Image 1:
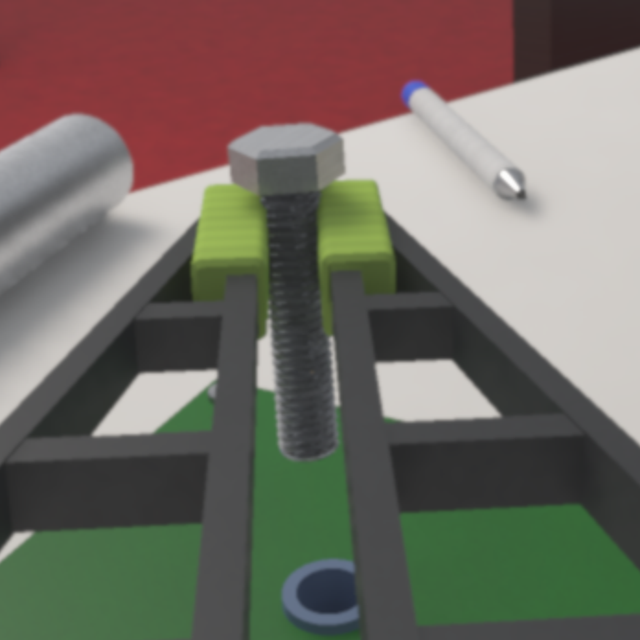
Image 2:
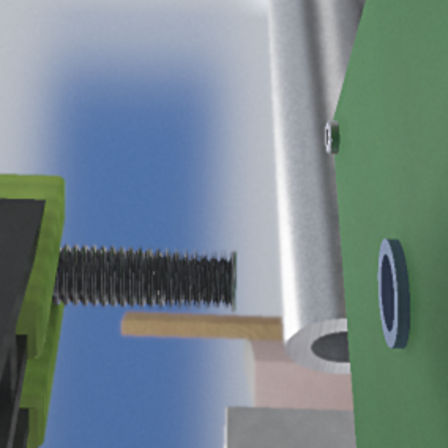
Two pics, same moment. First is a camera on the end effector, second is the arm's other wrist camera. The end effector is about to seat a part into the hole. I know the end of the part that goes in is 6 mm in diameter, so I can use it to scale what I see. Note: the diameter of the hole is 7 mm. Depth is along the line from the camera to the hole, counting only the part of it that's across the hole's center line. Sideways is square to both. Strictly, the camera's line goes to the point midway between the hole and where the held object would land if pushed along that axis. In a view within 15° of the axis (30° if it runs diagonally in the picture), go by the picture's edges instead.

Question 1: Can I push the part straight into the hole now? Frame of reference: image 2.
Not yet. Swing the part's tail end 3° closer to the camera, pivoting on its tip. Shift the part 0.0005 m down in the image and 0.0026 m closer to the camera. Then guide it straight in.
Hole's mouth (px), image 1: [330, 590]
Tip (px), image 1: [309, 447]
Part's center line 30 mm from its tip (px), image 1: [286, 156]
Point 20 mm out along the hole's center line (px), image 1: [322, 411]
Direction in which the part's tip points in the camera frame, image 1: [0.06, 0.97, 0.21]
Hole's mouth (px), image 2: [387, 292]
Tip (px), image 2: [236, 281]
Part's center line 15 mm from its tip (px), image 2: [90, 275]
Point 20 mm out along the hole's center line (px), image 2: [185, 285]
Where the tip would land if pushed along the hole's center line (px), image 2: [382, 286]
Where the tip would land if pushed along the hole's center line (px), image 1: [315, 576]
